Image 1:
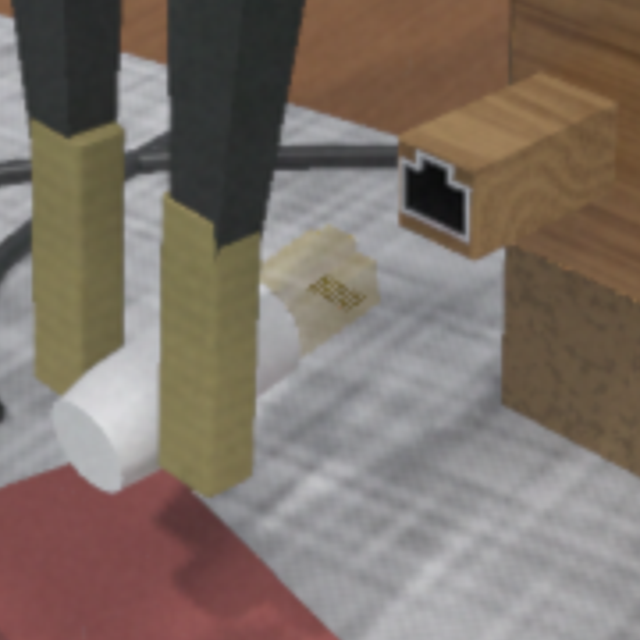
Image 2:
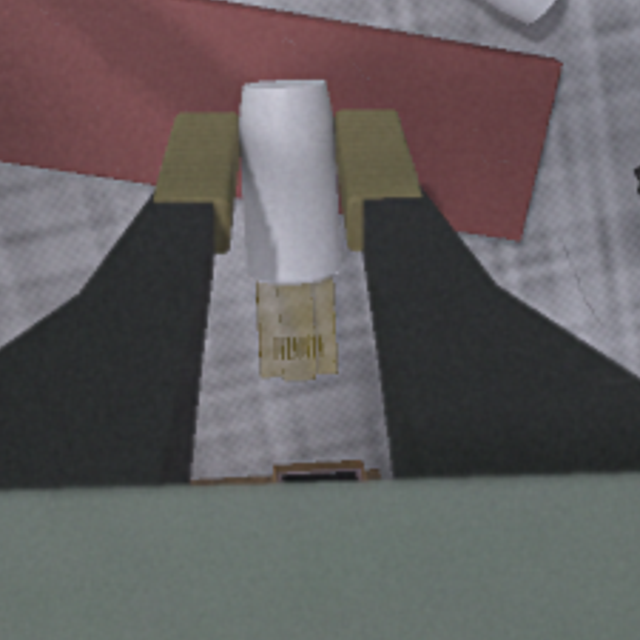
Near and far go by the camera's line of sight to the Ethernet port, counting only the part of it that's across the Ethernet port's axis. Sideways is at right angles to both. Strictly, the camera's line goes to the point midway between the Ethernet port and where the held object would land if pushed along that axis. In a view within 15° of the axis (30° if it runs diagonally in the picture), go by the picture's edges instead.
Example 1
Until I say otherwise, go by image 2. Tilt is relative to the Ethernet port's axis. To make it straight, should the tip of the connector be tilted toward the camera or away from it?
The tip should be tilted 8.4° away from the camera.
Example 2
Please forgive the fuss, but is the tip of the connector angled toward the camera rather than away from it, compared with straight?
Yes
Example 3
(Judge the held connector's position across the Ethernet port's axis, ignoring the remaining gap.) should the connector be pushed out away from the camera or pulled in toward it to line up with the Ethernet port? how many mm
pulled in toward the camera, 0.9 mm
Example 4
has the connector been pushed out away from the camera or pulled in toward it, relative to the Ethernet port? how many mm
pushed out away from the camera, 0.9 mm
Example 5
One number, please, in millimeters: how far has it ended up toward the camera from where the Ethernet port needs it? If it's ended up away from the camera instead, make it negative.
-0.9 mm
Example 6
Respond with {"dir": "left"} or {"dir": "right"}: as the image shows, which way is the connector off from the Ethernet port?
{"dir": "left"}
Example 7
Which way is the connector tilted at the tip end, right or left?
Right
